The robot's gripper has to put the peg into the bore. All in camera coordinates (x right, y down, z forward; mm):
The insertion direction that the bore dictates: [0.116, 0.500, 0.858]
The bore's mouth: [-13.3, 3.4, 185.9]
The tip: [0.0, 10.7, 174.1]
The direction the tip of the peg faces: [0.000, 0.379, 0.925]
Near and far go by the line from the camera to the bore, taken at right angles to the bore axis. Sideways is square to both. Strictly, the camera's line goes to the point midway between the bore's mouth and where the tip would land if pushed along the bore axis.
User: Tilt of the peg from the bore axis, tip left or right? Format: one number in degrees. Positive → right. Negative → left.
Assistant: -4
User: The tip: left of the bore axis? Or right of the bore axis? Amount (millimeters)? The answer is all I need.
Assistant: 10 mm right
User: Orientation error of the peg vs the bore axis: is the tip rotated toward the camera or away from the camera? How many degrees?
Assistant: 10 deg away
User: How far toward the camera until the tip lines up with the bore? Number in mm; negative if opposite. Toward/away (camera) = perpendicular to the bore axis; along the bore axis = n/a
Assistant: -16
